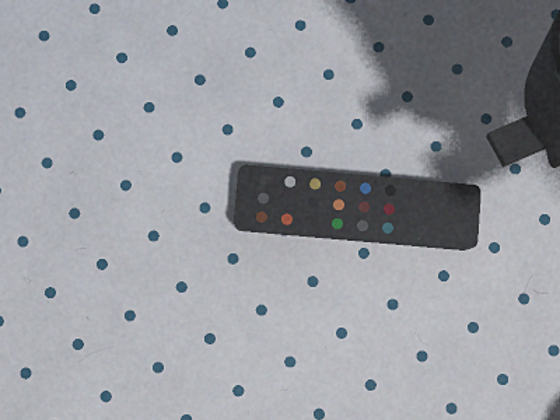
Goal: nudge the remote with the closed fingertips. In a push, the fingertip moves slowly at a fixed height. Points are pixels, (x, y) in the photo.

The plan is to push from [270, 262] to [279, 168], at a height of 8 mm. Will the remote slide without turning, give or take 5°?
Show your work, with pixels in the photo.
In the photo, it goes mostly up.
The center of mass is at [356, 208].
The push's line passes left of the center of mass.
Pushing up, left of the center of mass, turns it clockwise.
Answer: No
